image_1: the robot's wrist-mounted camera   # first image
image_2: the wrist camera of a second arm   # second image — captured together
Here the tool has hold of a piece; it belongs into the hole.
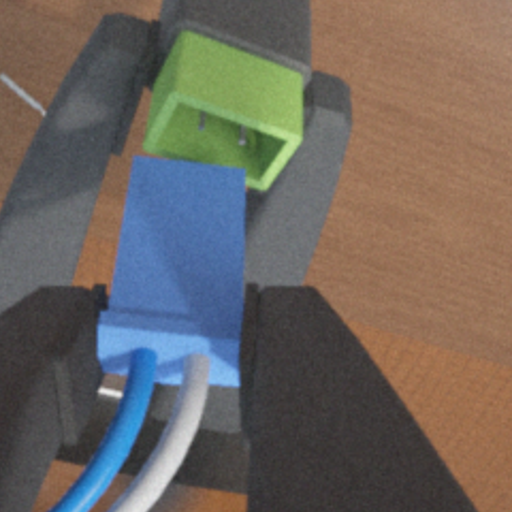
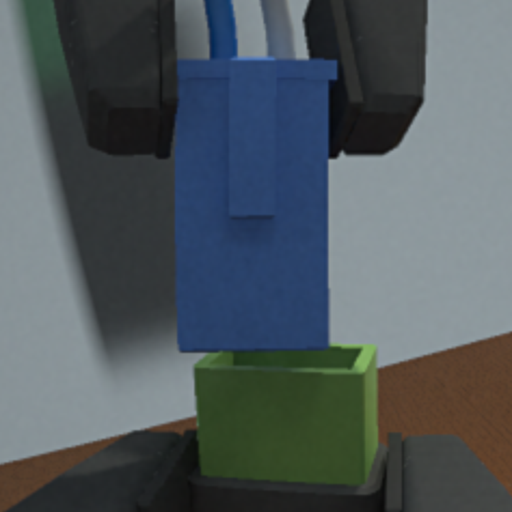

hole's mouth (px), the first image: (220, 143)
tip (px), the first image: (186, 184)
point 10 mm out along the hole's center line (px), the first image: (215, 200)
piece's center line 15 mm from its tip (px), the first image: (179, 265)
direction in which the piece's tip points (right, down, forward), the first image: [-0.02, -0.64, 0.76]
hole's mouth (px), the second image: (287, 355)
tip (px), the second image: (253, 346)
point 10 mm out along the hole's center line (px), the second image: (285, 267)
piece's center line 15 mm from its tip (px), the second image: (251, 200)
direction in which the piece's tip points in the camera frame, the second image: [0.00, 1.00, 0.08]
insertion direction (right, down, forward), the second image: [0.00, 0.98, 0.19]
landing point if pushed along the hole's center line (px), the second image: (254, 371)
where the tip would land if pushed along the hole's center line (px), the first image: (188, 169)

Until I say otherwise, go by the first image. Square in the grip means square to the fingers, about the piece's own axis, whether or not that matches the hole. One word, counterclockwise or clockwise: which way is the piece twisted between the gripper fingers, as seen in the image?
clockwise

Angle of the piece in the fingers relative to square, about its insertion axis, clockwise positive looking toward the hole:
+11°

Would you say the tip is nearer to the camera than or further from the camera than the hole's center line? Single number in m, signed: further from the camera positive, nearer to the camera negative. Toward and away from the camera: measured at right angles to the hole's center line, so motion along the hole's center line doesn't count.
0.0058

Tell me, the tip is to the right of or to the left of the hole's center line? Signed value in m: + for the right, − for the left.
-0.0040

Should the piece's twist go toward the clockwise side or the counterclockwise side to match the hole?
clockwise

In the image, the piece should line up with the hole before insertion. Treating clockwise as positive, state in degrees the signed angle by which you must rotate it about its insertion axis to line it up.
+16°

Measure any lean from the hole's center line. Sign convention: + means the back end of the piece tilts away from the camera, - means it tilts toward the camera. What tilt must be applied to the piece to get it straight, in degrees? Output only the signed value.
+6

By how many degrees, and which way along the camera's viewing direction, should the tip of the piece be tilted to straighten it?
6° toward the camera

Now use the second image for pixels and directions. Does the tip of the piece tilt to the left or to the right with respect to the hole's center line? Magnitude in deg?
1° left
